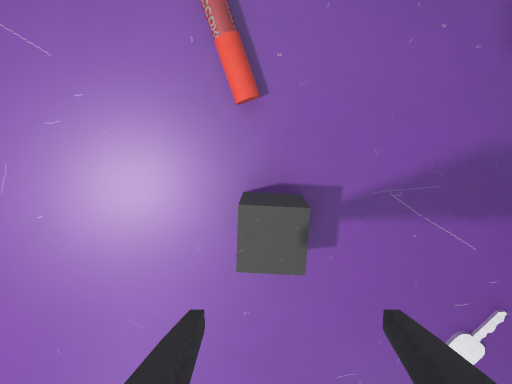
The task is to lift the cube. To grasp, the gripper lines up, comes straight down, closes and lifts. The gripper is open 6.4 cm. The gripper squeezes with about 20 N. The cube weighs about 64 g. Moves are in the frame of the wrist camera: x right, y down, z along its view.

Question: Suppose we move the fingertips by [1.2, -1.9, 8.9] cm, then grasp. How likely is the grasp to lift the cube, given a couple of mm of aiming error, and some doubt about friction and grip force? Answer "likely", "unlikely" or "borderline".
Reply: unlikely

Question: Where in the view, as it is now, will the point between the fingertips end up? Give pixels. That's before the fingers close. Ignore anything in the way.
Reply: [294, 233]

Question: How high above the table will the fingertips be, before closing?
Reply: 1.8 cm

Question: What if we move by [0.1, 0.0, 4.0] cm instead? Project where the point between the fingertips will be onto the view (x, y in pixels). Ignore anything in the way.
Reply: [285, 284]

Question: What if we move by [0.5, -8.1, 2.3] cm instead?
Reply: [298, 110]

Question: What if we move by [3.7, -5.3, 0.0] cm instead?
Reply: [395, 172]

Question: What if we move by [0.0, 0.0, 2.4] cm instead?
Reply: [286, 295]

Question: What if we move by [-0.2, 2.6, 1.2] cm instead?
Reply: [284, 372]

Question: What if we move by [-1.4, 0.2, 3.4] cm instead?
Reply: [255, 293]

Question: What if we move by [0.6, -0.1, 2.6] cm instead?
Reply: [299, 291]
